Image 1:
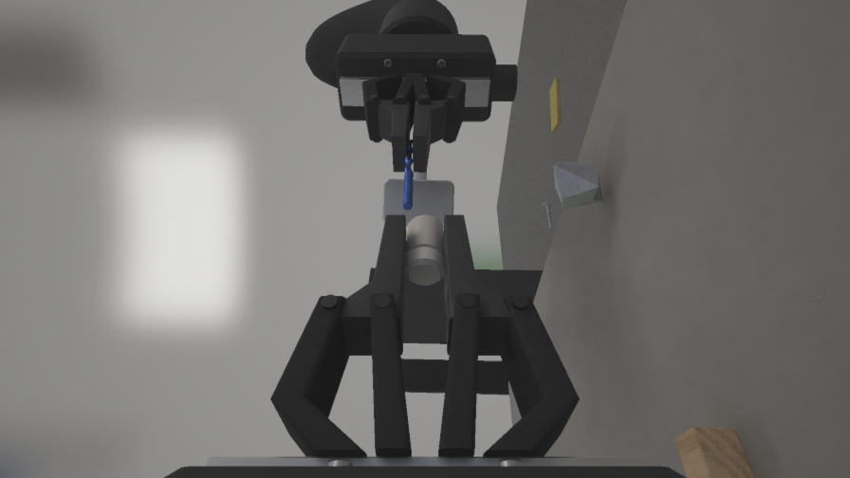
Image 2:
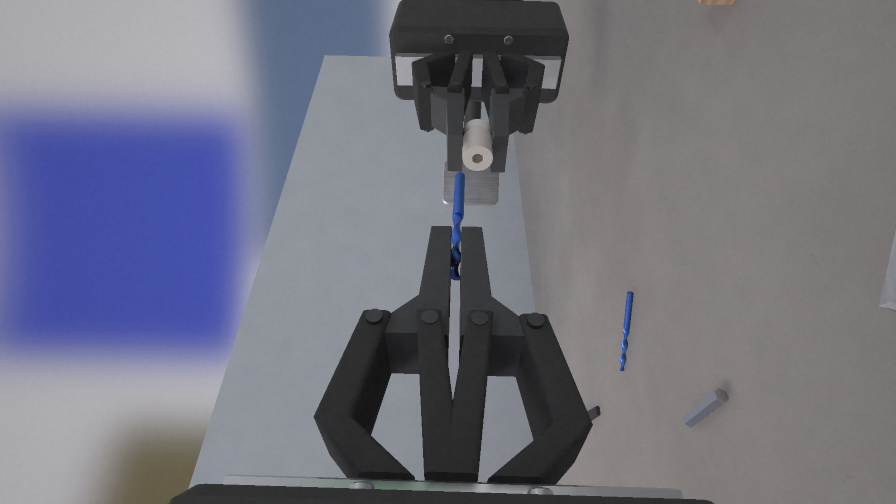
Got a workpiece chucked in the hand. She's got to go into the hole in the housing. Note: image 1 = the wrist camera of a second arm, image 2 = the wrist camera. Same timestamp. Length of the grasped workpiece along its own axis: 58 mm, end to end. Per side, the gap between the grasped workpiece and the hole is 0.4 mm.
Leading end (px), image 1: (407, 206)
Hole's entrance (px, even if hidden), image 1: (425, 228)
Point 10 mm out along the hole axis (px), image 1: (425, 211)
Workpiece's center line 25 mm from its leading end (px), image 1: (408, 175)
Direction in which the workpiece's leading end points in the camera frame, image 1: [0.00, 0.66, -0.75]
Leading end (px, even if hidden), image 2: (460, 175)
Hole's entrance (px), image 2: (477, 158)
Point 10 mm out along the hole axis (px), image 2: (478, 172)
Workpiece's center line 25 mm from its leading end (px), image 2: (458, 214)
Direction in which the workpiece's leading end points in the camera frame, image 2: [0.05, -0.71, 0.71]
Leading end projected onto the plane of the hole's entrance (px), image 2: (460, 147)
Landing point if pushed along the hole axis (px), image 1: (405, 239)

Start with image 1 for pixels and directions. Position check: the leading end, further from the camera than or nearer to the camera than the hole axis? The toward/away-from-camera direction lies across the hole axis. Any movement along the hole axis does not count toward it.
Further

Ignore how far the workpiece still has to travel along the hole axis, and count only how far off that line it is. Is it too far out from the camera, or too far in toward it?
Too far out from the camera, 6.2 mm.

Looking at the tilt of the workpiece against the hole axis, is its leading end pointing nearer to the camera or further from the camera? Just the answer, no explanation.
Nearer

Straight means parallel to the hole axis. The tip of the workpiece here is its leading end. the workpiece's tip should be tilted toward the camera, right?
no

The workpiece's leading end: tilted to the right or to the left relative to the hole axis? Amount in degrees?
Right, 1°

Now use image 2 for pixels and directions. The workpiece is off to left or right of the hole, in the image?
Left

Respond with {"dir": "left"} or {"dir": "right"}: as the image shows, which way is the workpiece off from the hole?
{"dir": "left"}
